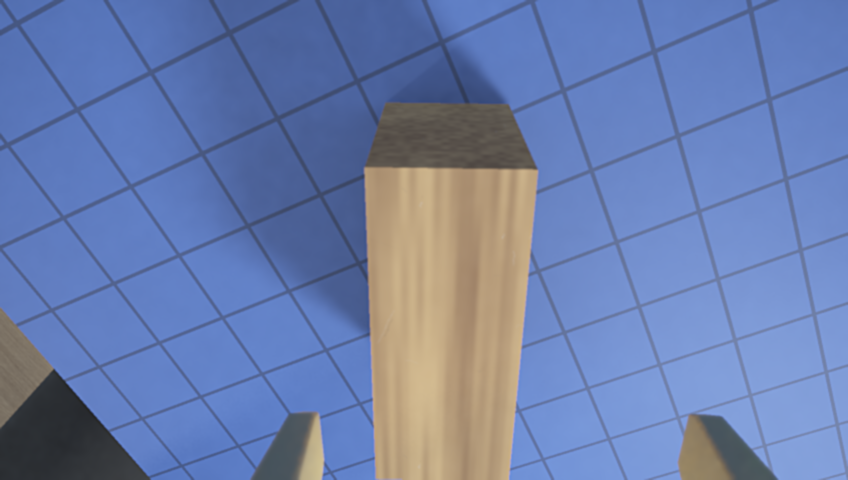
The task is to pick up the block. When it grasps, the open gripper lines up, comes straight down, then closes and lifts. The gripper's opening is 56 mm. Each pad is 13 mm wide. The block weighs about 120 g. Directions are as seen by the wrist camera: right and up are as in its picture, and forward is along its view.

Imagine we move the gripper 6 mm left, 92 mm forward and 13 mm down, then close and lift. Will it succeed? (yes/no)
yes
